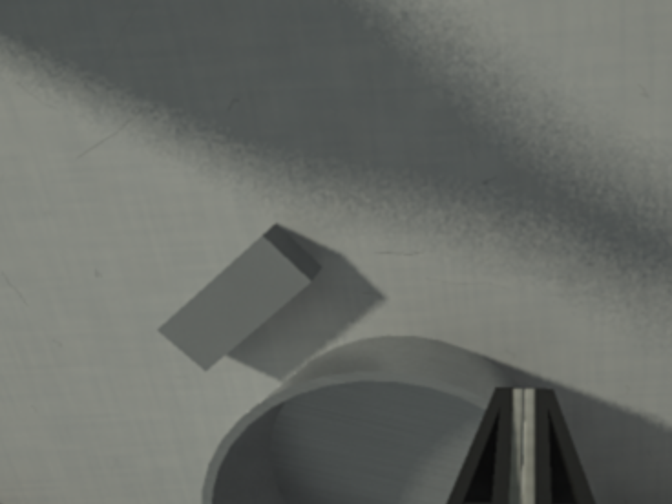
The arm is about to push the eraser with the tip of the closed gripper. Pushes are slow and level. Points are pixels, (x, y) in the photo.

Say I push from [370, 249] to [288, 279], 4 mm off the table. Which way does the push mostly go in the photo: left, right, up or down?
left

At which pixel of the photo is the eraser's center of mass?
[240, 298]

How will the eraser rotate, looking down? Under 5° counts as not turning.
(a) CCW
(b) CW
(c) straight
c
